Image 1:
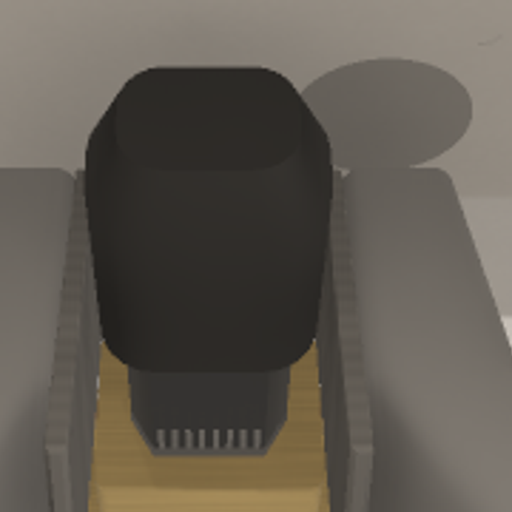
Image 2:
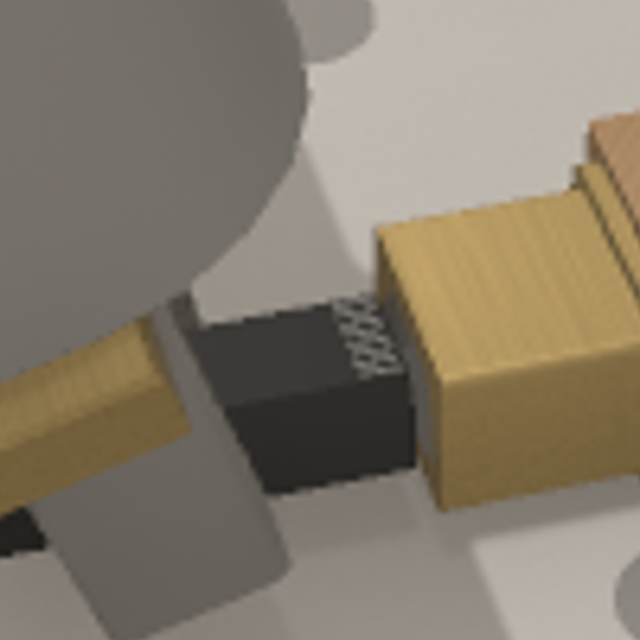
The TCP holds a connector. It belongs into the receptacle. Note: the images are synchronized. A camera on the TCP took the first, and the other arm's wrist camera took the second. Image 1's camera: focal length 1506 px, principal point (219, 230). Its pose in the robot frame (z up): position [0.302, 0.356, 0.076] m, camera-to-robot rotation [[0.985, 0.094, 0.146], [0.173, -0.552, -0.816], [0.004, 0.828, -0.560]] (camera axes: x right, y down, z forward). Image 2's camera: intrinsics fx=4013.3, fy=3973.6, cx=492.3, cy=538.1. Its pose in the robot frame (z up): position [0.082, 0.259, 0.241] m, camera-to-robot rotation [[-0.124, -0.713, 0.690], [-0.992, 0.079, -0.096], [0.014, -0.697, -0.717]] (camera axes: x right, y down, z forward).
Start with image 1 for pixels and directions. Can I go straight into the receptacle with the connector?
Yes. It's lined up and straight, so guide it straight in.
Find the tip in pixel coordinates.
(209, 403)
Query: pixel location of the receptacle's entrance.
(209, 410)
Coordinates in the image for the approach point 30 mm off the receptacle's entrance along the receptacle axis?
(209, 228)
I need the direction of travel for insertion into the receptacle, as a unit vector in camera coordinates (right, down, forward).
[-0.01, 0.56, 0.83]
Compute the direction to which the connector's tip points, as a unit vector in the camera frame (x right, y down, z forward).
[0.00, 0.56, 0.83]
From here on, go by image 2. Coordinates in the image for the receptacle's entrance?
(407, 369)
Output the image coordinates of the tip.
(393, 372)
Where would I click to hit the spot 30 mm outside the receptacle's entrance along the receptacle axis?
(53, 437)
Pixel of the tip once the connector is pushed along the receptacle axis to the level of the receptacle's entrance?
(407, 369)
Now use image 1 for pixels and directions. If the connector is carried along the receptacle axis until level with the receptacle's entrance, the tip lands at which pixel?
(209, 409)
